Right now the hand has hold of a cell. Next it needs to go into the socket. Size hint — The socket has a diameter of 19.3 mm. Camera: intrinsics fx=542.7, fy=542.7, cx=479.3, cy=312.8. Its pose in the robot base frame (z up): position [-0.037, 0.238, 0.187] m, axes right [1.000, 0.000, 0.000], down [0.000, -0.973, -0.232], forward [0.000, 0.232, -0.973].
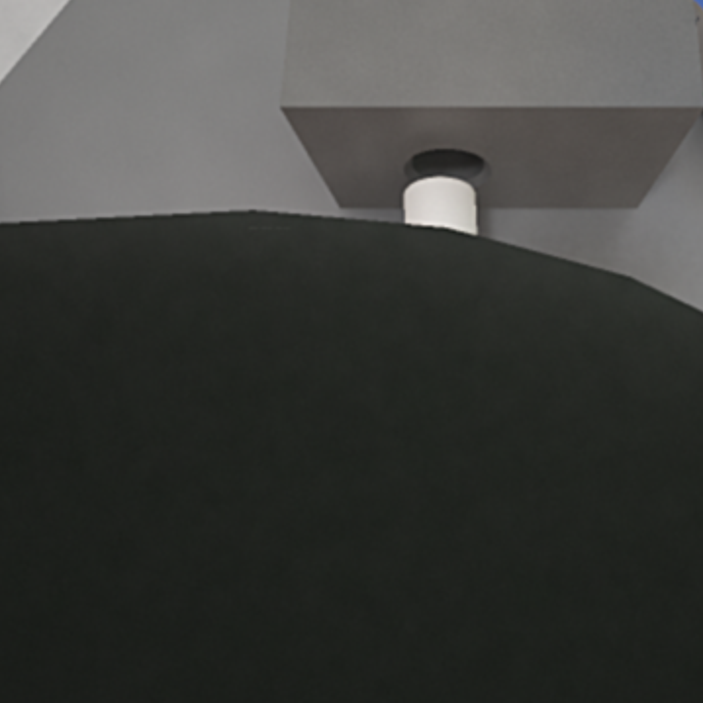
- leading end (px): [439, 193]
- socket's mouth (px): [447, 171]
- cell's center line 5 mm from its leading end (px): [440, 211]
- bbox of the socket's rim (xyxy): [411, 152, 484, 188]
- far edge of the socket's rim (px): [447, 188]
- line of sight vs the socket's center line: 62 deg
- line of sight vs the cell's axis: 62 deg
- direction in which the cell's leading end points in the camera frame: [-0.05, -0.96, 0.26]
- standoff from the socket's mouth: 6 mm
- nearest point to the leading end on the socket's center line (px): [447, 193]
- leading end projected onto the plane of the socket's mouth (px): [440, 172]

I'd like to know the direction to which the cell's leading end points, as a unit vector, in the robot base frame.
[-0.05, 1.00, -0.03]

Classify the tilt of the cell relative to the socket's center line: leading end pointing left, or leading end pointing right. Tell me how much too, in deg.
3 deg left

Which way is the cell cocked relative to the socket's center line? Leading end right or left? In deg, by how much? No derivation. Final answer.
3 deg left

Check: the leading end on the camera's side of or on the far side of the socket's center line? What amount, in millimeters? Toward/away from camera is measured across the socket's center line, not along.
0 mm

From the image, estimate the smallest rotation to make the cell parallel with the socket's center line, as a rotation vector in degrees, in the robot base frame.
[2, 0, -3]

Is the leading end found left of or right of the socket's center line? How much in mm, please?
2 mm left

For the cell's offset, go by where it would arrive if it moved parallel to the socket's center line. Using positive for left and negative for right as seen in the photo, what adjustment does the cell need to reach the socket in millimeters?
-2 mm

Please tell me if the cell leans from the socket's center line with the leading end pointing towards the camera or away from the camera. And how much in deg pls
2 deg away

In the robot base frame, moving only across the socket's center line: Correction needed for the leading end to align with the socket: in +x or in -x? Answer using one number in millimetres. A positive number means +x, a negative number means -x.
2
